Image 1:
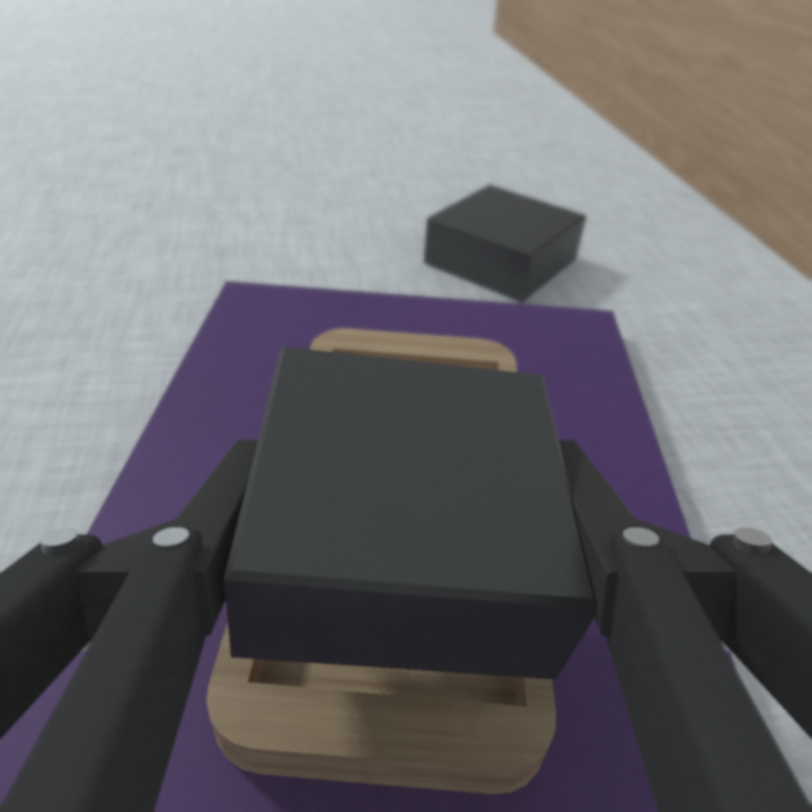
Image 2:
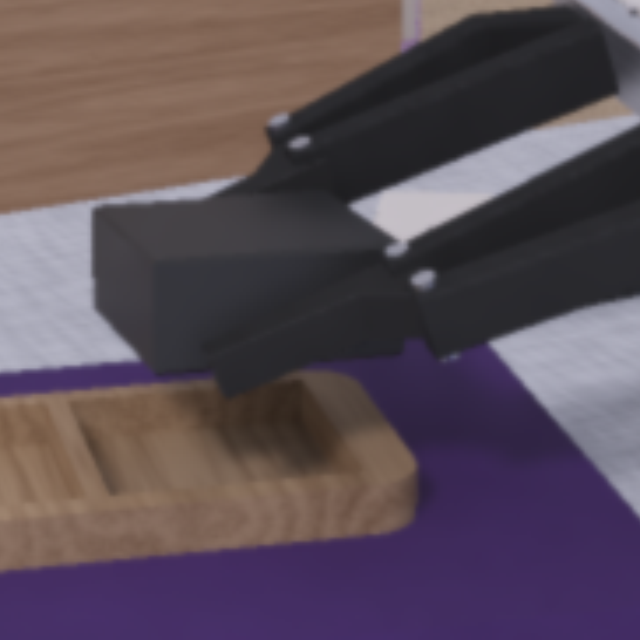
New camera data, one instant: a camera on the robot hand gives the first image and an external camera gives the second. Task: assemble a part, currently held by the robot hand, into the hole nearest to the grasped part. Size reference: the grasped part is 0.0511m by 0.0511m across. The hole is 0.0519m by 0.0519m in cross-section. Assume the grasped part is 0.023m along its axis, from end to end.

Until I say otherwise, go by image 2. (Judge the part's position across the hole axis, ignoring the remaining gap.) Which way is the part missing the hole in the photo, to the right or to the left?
It's missing it to the right.

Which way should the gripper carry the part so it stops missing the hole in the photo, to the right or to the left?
It should carry it to the left.

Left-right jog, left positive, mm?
7 mm

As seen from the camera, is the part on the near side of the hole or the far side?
far

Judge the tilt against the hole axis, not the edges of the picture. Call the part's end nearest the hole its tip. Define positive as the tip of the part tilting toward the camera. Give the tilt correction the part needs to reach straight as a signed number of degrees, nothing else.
-5

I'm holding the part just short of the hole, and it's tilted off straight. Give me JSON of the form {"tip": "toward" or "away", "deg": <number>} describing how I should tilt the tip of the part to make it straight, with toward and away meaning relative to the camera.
{"tip": "away", "deg": 5}
